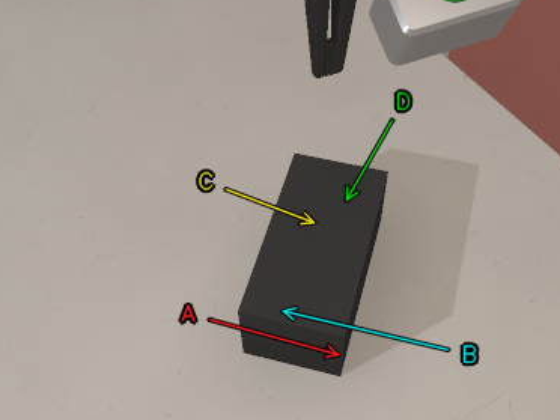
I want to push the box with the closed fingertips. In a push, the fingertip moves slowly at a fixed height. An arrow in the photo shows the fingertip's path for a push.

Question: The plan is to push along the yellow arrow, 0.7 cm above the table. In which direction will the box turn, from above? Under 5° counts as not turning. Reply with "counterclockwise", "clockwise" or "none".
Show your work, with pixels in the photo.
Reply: The push goes from [225, 189] to [313, 222].
In the photo, it goes mostly right.
The center of mass is at [316, 260]. Projected to the push's height, it's at [316, 275].
The push's line passes above the center of mass.
Pushing right, above the center of mass, turns it clockwise.
Answer: clockwise
